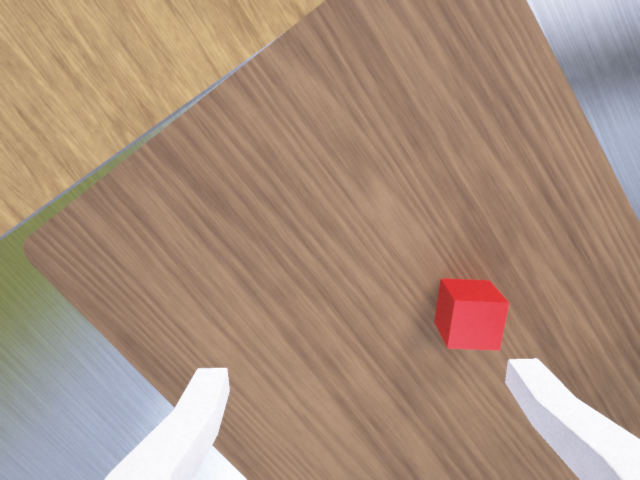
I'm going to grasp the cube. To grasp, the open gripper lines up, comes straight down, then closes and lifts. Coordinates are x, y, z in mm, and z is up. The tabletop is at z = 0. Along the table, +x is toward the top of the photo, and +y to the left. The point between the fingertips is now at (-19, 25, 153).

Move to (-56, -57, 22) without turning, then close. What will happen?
It's held firmly, and lifts cleanly.

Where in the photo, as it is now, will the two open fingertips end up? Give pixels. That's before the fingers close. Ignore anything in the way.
(402, 301) and (546, 297)

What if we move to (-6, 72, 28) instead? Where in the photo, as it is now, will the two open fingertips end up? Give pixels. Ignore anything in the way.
(182, 227) and (340, 223)

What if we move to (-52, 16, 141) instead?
(264, 434) and (505, 427)

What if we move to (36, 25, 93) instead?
(245, 176) and (465, 170)

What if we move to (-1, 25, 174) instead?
(210, 373) and (546, 363)
